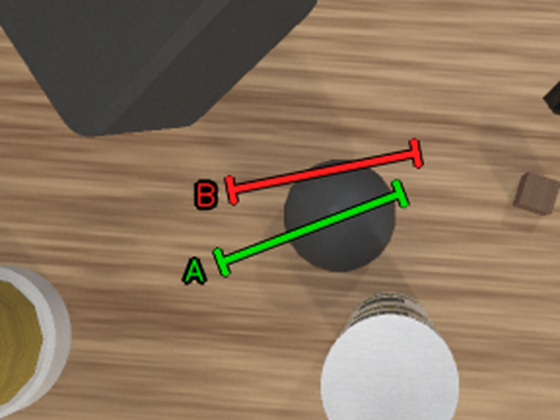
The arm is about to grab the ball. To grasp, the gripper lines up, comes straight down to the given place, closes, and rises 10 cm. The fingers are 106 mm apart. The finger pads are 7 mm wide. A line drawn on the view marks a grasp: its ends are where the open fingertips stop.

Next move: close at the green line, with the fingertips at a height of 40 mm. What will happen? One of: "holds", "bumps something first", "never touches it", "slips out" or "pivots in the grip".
holds
